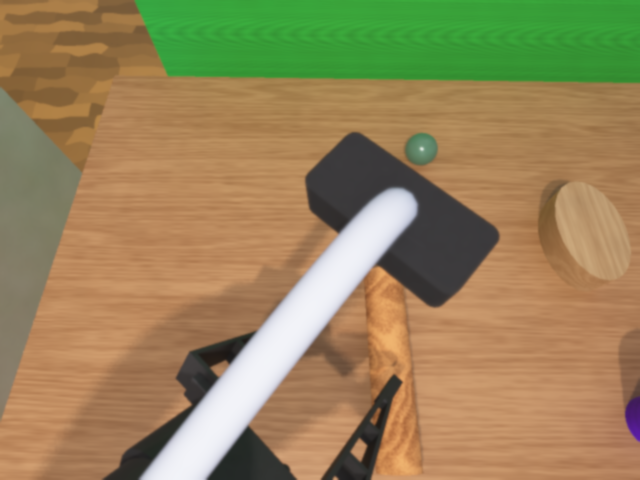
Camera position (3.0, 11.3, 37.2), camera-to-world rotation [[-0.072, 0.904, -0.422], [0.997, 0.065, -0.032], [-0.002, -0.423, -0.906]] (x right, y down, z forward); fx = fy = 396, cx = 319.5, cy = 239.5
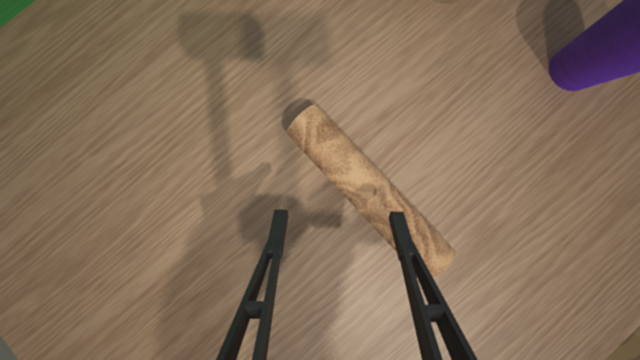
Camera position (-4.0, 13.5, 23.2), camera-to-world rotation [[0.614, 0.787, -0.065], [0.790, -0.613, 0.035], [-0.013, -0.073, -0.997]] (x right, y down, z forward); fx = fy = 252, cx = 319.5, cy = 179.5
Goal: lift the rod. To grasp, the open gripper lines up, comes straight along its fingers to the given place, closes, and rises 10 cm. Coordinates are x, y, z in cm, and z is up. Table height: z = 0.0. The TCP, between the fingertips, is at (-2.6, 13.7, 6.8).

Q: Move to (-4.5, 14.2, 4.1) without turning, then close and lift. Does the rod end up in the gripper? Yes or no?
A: No
